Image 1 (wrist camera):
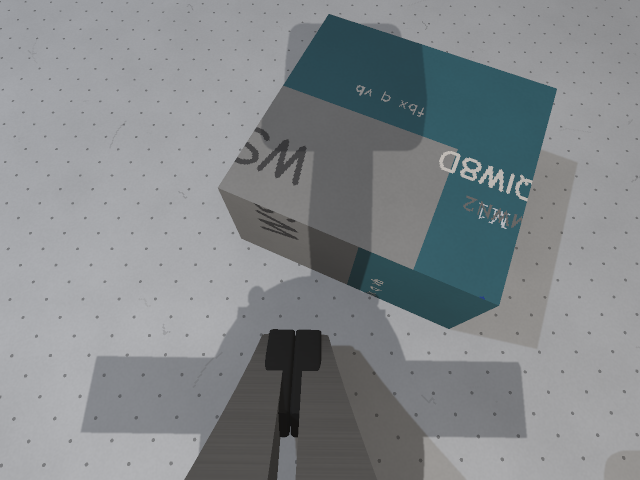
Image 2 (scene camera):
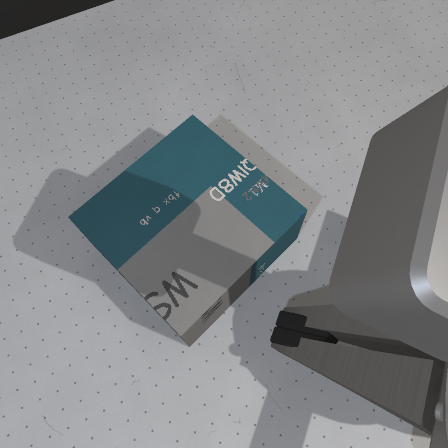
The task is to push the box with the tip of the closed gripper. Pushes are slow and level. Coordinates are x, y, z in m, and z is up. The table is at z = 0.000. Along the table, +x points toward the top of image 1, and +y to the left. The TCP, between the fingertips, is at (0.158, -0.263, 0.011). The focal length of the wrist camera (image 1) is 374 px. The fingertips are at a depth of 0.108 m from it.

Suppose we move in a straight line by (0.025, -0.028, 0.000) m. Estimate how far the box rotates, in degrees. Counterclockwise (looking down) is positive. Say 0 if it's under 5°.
12
